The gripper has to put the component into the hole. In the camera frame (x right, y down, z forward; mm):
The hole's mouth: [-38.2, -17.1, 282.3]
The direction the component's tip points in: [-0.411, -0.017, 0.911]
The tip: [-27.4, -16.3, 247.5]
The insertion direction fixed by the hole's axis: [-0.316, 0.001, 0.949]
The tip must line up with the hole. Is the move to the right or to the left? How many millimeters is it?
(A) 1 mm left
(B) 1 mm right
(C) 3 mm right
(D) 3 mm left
B
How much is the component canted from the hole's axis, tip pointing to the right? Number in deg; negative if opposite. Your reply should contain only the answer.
-6
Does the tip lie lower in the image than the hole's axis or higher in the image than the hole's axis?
lower
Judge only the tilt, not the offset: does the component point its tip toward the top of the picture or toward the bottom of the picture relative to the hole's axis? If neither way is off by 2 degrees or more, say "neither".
neither
